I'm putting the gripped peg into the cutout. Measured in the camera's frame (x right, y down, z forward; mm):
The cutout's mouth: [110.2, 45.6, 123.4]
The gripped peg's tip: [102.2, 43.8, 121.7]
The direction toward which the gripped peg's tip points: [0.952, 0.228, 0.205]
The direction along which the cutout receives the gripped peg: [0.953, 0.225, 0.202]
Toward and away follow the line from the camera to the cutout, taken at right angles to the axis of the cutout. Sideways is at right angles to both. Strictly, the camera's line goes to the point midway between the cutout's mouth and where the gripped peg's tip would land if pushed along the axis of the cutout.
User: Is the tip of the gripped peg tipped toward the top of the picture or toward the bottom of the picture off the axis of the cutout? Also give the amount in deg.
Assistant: 0°
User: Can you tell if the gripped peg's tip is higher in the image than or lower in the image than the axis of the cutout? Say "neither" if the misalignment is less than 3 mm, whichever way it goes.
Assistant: neither
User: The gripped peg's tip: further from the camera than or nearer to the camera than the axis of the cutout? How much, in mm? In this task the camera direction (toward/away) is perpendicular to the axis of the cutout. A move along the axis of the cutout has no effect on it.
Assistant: 0.0 mm
